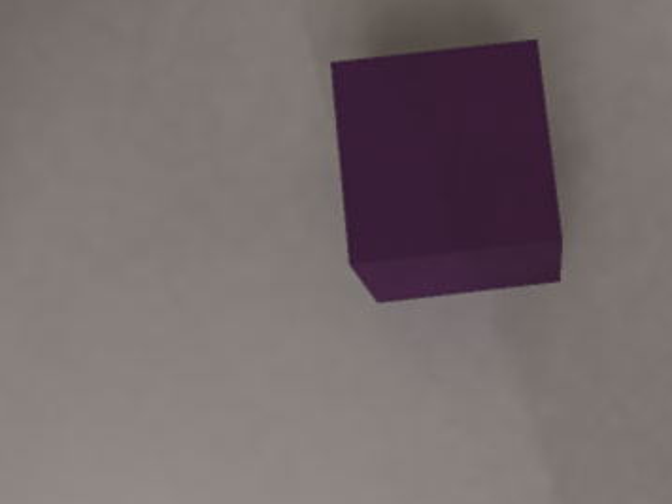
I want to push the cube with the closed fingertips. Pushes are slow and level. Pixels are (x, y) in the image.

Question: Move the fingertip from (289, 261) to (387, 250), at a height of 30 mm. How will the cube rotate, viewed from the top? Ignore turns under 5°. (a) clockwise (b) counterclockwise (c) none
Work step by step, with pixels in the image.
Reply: In the image, it goes mostly right.
The center of mass is at (452, 179). Projected to the push's height, it's at (451, 175).
The push's line passes below the center of mass.
Pushing right, below the center of mass, turns it counterclockwise.
Answer: b
